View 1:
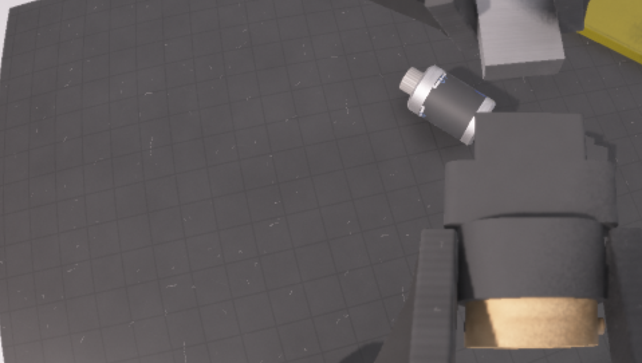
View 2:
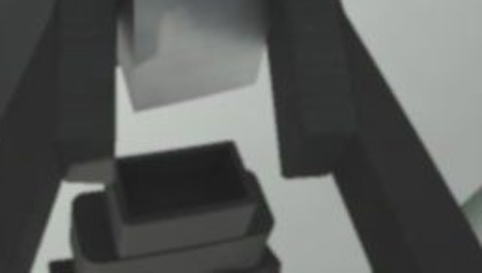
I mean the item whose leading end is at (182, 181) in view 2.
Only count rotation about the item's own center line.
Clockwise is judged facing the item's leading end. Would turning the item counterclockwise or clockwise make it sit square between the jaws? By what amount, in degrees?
0°
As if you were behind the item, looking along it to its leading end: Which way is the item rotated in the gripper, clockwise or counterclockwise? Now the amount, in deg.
0°
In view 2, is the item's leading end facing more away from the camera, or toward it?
Toward
